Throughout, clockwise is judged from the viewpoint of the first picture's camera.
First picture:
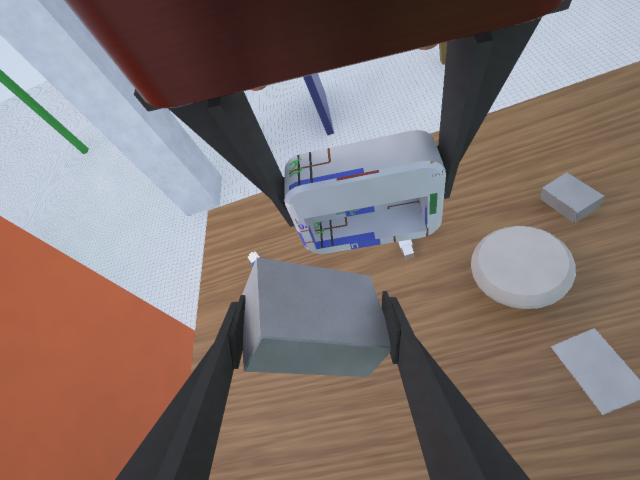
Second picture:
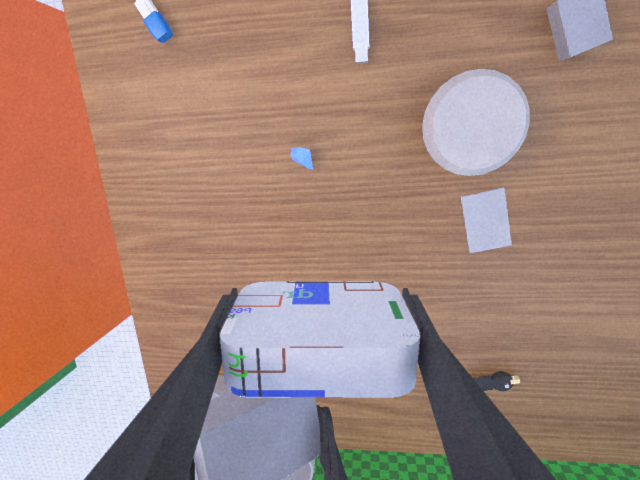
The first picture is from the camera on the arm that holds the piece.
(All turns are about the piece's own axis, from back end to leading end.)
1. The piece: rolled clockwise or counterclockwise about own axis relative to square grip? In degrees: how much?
22.5° clockwise
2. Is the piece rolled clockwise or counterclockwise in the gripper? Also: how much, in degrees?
22.5° clockwise
